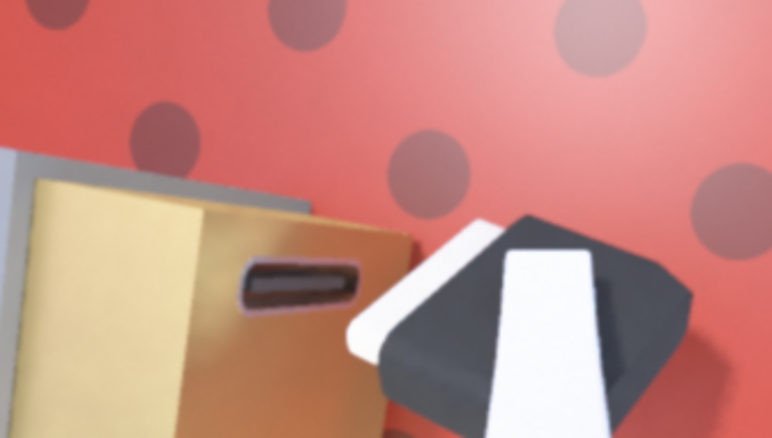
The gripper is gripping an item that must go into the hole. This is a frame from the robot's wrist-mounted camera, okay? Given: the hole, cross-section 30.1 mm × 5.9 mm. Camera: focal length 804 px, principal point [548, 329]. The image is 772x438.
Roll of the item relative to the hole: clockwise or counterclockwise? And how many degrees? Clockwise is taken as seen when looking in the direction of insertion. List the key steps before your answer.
Across its leading end, its midline runs from [347, 343] to [482, 229]
Matched to the hole, that would run from [352, 275] to [474, 286]
So it's rolled about 38° counterclockwise
Answer: Counterclockwise, 38 degrees

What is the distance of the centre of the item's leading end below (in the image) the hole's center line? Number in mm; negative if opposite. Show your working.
Leading end at [420, 281], hole at [308, 285]
Gap along the axis ≈ 13.6 mm
Pushed straight in, it lands at [333, 264]
Its miss has a component of 25.3 px toward the top of the picture
Scale that way ≈ 7.13 px/mm
Offset = 25.3 / 7.13 = 3.5 mm
Answer: -3.5

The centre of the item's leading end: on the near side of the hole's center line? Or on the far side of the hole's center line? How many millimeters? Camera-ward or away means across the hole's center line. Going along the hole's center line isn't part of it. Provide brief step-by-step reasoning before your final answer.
Leading end at [420, 281], hole at [308, 285]
Gap along the axis ≈ 13.6 mm
Pushed straight in, it lands at [333, 264]
Its miss has a component of 20.6 px to the far side
Scale that way ≈ 3.54 px/mm
Offset = 20.6 / 3.54 = 5.8 mm
Answer: Far side, 5.8 mm

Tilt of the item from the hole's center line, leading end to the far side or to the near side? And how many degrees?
Far side, 12 degrees

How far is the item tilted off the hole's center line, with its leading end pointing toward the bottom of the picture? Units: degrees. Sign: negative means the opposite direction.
-11

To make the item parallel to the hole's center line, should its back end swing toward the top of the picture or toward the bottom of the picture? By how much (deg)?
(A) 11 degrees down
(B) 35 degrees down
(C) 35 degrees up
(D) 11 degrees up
D

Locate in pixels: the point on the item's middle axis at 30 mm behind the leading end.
[607, 363]

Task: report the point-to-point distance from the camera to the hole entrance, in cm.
11.5 cm

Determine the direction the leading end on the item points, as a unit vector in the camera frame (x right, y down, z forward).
[-0.84, -0.37, 0.40]
